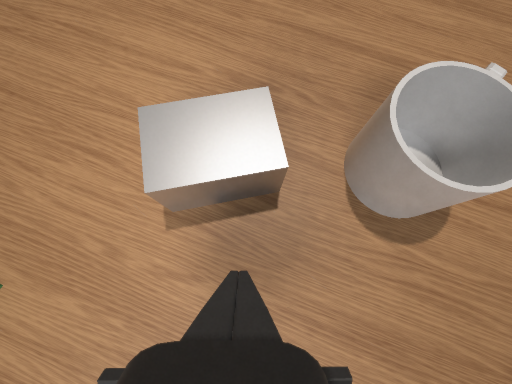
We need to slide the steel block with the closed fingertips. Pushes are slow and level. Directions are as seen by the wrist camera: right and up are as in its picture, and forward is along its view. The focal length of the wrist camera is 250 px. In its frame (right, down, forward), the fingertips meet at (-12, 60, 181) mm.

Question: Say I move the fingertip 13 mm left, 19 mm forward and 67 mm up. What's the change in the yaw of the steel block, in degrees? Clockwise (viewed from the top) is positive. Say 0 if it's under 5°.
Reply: 0

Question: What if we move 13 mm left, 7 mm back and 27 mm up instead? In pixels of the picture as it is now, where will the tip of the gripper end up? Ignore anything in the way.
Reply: (219, 240)
